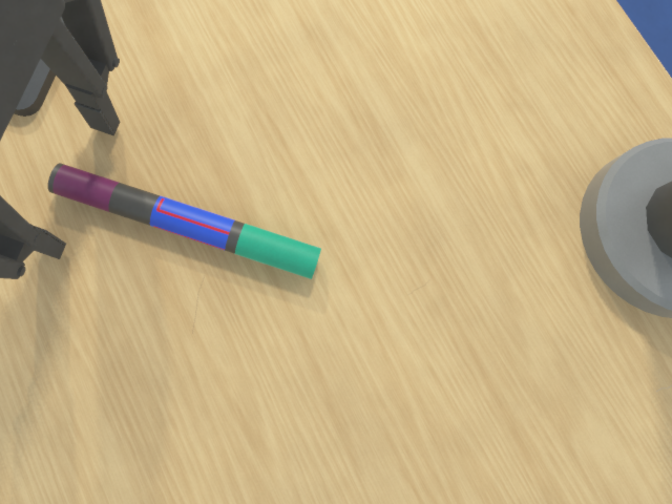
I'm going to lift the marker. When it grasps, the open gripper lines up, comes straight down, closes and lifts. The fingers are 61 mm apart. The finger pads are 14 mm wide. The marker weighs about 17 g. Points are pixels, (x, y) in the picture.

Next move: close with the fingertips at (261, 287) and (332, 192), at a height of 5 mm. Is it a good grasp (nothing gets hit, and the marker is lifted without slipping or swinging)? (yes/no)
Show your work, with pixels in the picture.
Way in: clear.
The fingers overlap it by 12 mm from their tips.
Width at the pads: 22 mm
Once gripped, the pads press on it head-on.
Weight: about 17 g
Center of mass: (184, 220), 54 mm horizontally from the middle of where it's gripped
The pads can hold that.
Answer: yes
